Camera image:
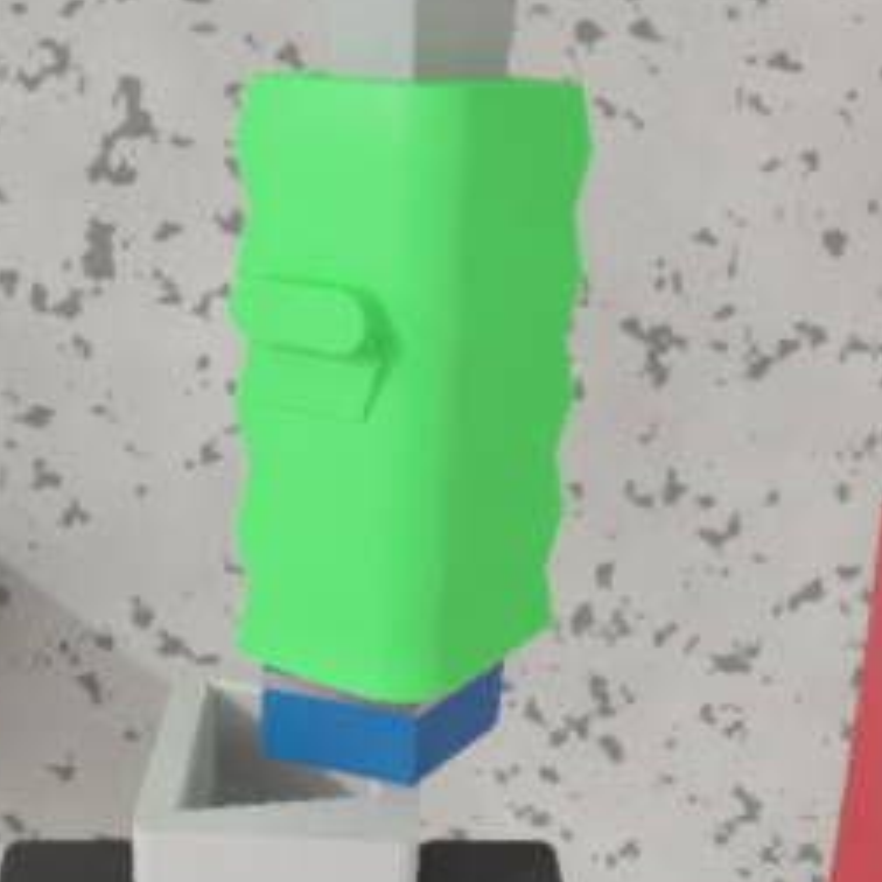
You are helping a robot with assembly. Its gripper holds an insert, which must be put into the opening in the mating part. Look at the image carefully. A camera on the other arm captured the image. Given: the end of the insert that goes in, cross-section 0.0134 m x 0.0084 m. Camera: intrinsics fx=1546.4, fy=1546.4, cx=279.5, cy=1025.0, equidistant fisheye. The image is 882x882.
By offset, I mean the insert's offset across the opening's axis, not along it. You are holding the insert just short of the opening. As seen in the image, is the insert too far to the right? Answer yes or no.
Yes
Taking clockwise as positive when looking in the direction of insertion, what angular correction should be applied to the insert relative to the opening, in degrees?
-33°
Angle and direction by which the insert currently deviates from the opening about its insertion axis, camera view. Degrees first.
33° clockwise
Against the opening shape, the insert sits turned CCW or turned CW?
CW
